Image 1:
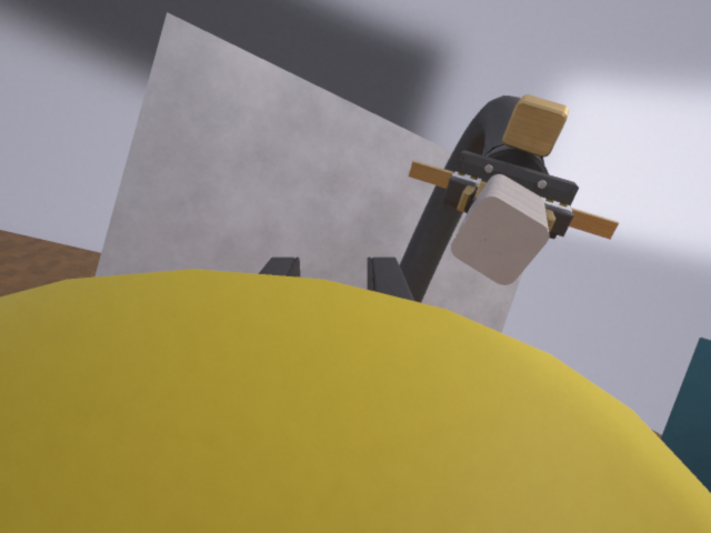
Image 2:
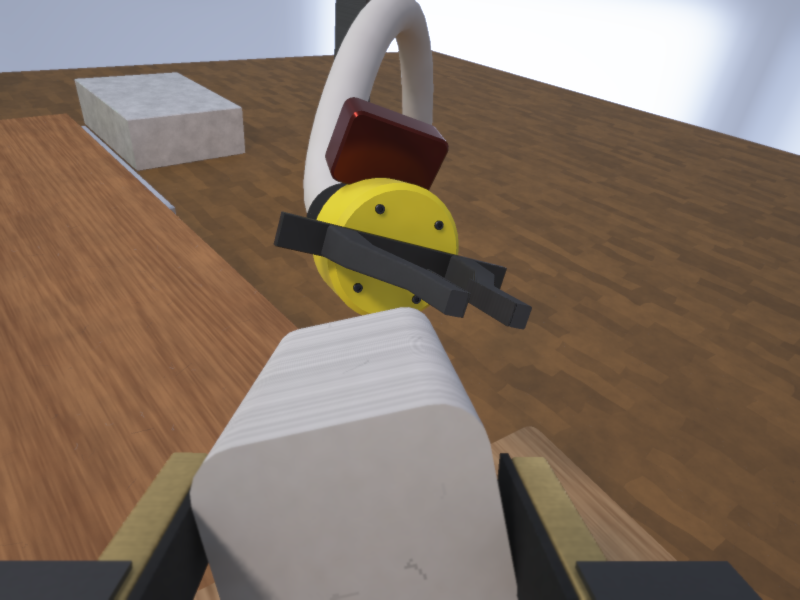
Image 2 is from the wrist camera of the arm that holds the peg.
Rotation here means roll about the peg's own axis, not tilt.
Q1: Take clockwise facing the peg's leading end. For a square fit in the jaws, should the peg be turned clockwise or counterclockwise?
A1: counterclockwise
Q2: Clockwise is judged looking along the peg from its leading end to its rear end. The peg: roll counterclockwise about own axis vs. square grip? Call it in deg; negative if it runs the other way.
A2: -14
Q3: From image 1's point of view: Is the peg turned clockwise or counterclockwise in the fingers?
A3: clockwise
